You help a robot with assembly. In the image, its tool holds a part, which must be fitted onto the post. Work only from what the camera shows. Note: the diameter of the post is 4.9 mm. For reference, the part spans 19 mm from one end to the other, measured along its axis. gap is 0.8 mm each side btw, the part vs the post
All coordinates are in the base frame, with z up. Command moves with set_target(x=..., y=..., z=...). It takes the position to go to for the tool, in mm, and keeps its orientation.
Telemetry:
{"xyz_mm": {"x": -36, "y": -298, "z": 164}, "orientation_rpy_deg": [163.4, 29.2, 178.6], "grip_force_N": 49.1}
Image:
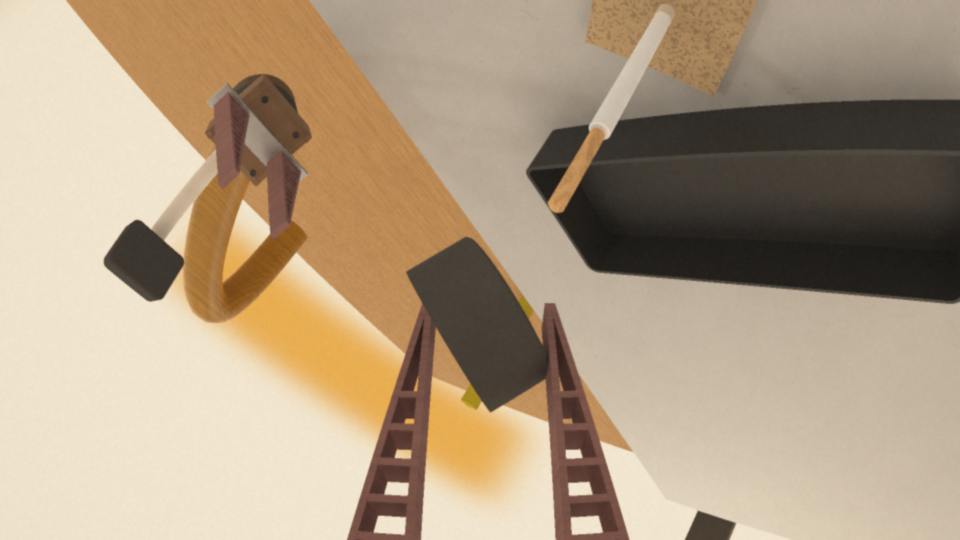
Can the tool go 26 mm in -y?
set_target(x=-36, y=-324, z=164)
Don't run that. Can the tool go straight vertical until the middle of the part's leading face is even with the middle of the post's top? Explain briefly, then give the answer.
Now at {"x": -36, "y": -298, "z": 164}
Move by {"x": 0, "y": 0, "z": -28}
x: -36 + 0 = -36
y: -298 + 0 = -298
z: 164 - 28 = 136
Answer: set_target(x=-36, y=-298, z=136)
